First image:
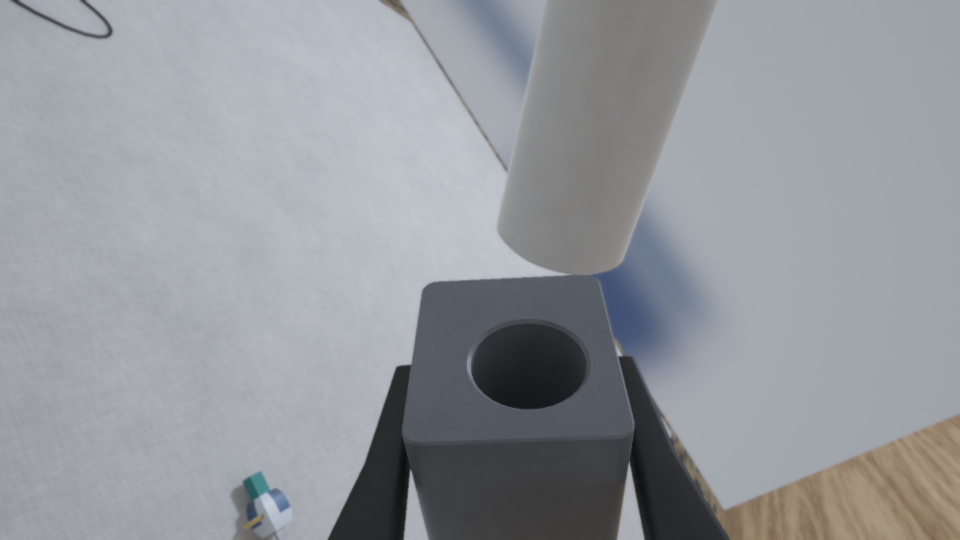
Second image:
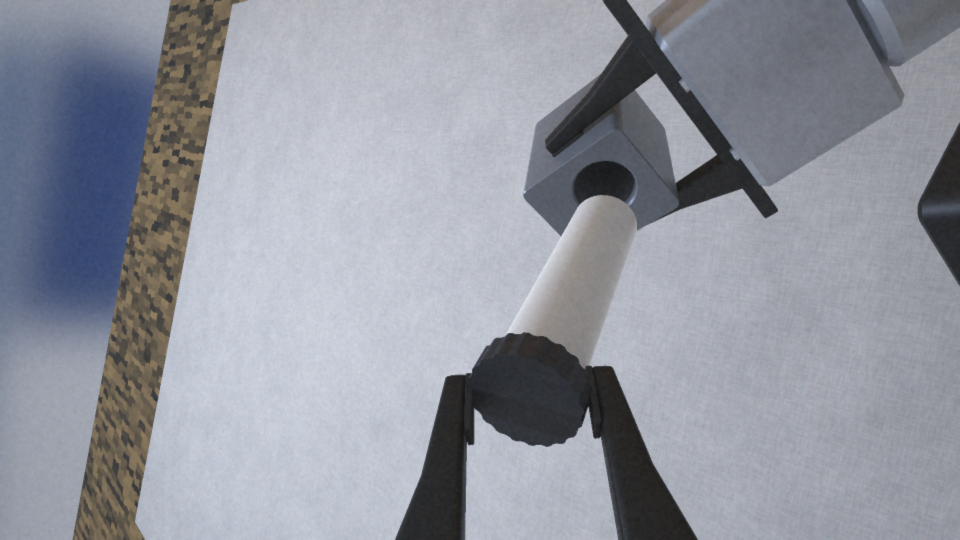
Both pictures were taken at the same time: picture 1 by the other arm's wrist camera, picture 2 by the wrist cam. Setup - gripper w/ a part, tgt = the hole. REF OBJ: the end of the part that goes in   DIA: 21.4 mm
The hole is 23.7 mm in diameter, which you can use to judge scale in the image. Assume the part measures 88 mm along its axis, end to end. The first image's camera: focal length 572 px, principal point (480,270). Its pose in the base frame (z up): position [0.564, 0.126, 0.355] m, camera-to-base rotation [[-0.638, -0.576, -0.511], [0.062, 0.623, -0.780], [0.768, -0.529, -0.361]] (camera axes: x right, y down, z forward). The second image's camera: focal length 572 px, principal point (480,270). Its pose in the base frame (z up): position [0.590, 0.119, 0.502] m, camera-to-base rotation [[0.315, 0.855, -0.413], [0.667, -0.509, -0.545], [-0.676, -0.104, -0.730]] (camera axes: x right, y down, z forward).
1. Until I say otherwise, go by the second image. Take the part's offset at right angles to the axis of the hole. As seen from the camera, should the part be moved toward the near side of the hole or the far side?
far
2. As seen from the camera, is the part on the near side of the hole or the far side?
near
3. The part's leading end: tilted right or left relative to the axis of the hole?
right
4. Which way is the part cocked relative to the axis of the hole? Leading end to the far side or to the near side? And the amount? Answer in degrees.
far side, 9°
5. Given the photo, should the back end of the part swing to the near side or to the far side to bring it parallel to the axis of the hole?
far side
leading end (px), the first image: (558,241)
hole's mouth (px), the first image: (528,360)
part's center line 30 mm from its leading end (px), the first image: (613,54)
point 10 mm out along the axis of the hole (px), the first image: (527,324)
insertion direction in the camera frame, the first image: [0.07, 0.79, 0.61]
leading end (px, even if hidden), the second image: (605,223)
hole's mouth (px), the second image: (604,189)
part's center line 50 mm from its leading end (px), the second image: (567,305)
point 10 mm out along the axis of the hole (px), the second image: (604,203)
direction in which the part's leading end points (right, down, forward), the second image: [0.37, -0.51, 0.78]
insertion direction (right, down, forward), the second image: [0.15, -0.64, 0.75]
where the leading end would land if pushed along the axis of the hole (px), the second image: (604,174)
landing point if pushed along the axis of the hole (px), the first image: (556,374)
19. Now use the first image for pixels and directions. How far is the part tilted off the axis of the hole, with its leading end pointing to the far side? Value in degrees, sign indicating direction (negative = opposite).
-6
